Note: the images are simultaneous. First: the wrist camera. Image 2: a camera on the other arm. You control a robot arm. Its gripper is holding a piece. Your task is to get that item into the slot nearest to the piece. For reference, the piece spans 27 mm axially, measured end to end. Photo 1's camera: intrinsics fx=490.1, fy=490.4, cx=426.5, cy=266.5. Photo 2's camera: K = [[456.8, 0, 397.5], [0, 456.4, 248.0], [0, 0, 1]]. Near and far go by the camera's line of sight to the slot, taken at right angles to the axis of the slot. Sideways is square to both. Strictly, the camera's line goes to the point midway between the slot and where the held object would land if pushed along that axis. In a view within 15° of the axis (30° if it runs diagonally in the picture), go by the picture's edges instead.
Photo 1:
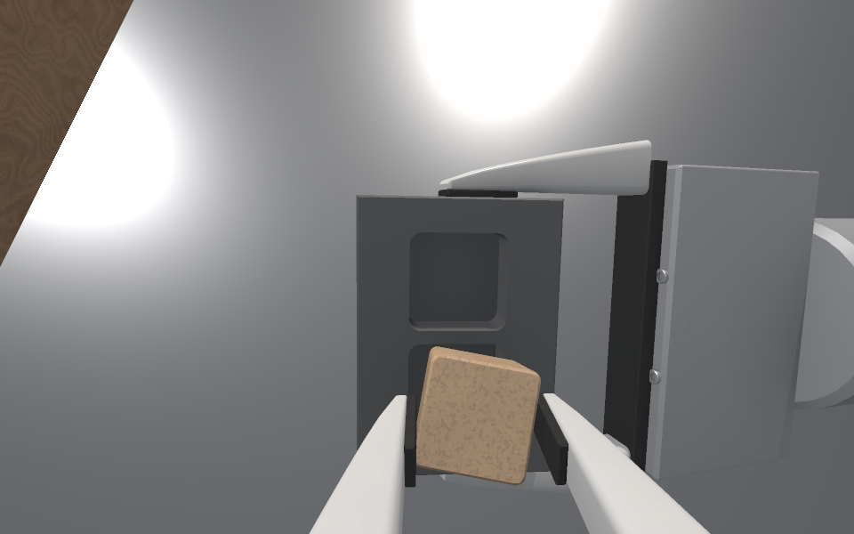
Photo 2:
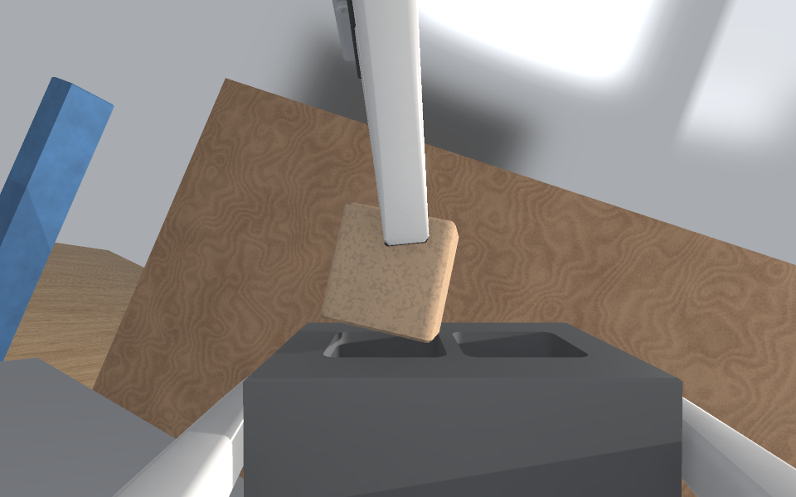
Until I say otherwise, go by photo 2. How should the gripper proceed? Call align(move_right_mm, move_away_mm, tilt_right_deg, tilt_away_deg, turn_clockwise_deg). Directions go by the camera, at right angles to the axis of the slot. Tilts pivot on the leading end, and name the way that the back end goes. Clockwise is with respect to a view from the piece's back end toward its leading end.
align(0.6, 2.5, -12, -4, -10)
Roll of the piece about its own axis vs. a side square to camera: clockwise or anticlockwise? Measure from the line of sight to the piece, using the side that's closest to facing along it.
clockwise
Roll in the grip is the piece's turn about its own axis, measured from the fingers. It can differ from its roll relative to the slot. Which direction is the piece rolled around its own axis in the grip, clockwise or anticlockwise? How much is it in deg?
clockwise, 11 deg
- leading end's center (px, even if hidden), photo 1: (467, 398)
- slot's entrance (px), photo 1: (456, 391)
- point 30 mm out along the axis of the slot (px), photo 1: (474, 439)
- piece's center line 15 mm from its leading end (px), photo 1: (472, 409)
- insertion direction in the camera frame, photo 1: [-0.08, -0.12, 0.99]
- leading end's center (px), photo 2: (383, 326)
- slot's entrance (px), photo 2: (386, 343)
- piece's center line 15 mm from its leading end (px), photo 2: (396, 266)
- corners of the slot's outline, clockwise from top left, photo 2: (337, 331), (437, 331), (448, 357), (320, 357)
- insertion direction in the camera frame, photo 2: [0.00, 1.00, 0.02]
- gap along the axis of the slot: 5 mm
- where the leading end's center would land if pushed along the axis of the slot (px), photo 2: (383, 345)
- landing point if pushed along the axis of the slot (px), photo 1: (464, 392)
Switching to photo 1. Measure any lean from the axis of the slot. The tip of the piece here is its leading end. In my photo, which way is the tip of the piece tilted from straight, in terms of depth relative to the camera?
Away from the camera
